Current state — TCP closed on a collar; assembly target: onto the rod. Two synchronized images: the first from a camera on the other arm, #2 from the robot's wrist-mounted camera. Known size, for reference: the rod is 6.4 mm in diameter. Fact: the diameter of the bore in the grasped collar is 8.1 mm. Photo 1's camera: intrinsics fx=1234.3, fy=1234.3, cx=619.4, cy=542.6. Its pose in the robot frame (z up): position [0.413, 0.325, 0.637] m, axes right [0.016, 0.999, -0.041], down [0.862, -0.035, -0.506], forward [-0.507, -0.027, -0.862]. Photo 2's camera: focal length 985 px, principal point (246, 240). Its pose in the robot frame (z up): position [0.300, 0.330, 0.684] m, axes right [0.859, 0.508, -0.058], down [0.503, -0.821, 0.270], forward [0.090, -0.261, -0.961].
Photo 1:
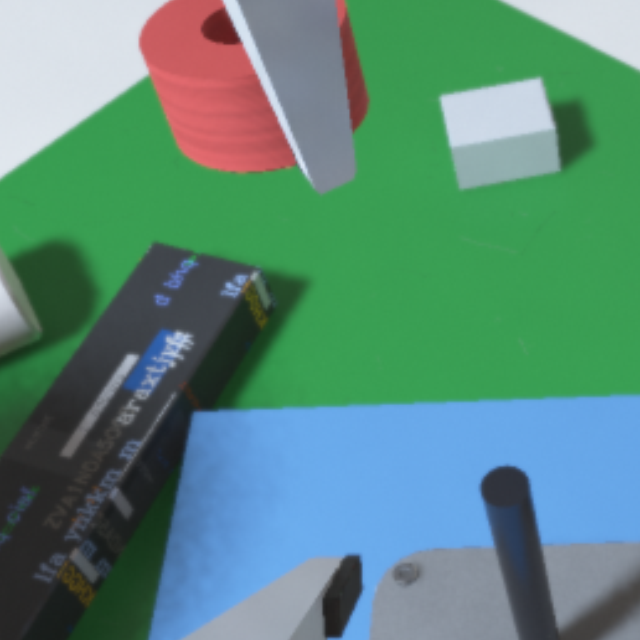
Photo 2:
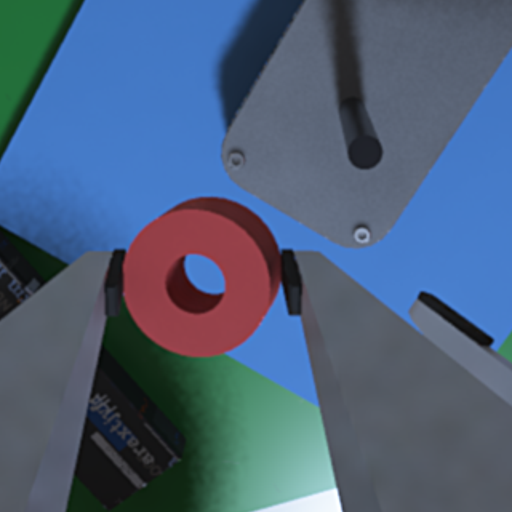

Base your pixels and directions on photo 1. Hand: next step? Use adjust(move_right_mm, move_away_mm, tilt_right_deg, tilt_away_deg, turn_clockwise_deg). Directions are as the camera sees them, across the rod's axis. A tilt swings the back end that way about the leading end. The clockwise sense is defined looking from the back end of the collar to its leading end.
adjust(13.5, -21.3, -1, -8, 0)
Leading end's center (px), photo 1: (273, 116)
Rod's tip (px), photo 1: (505, 486)
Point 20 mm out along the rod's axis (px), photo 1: (483, 390)
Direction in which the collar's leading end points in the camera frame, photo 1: [0.07, 0.63, 0.78]
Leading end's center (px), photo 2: (212, 265)
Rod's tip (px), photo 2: (365, 152)
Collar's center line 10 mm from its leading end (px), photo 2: (195, 284)
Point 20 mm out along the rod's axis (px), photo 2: (372, 175)
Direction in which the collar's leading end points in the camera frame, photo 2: [0.20, -0.21, 0.96]
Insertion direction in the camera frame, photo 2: [0.06, -0.27, 0.96]
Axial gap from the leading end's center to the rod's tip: 45.9 mm
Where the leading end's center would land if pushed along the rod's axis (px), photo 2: (235, 193)
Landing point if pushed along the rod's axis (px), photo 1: (369, 388)
